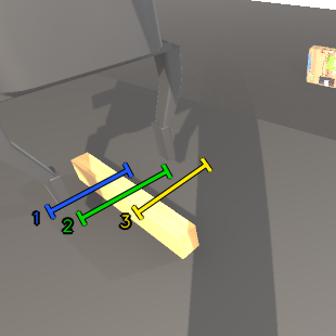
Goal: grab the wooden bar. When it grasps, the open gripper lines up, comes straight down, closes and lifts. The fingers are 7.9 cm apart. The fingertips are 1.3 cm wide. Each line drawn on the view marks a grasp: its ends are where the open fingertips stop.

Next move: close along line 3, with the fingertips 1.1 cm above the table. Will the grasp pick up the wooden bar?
No.
